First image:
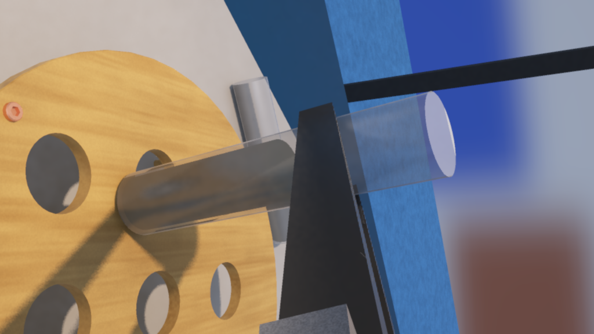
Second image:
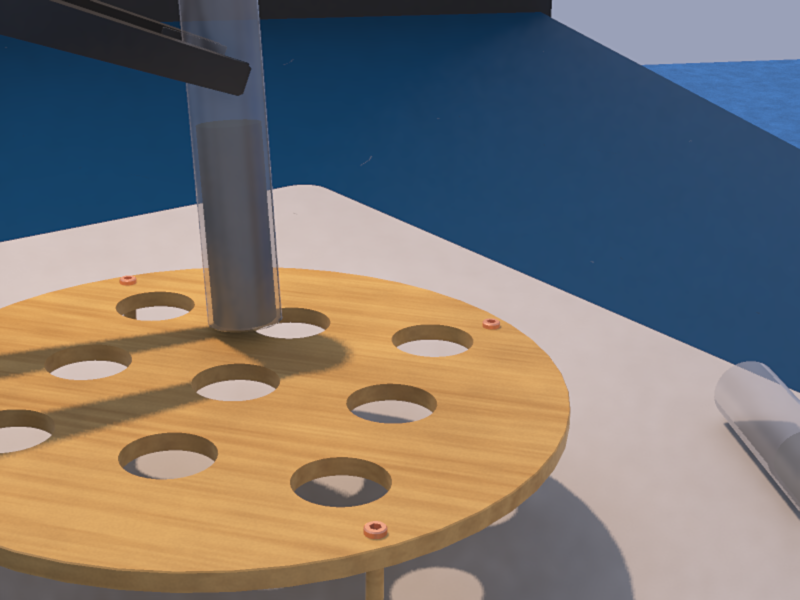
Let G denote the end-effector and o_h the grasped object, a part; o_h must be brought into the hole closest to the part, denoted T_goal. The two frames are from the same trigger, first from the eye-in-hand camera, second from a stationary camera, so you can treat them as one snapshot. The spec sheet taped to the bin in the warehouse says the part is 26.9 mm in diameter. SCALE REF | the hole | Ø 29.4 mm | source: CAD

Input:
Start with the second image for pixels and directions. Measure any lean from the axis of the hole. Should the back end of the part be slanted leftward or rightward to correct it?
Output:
It should be slanted rightward.
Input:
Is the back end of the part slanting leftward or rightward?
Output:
It slants leftward.
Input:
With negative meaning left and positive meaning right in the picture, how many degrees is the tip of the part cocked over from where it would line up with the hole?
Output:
3.3°
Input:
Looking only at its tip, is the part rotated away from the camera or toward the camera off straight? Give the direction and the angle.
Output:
Toward the camera, 7.8°
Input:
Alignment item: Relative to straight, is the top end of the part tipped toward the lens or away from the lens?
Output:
The top end is tipped 7.8° away from the lens.
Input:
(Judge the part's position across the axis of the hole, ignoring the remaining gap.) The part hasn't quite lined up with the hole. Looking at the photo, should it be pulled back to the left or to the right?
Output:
It should be pulled back to the right.
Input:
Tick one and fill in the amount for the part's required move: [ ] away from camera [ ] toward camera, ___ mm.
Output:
Away from camera, 4 mm
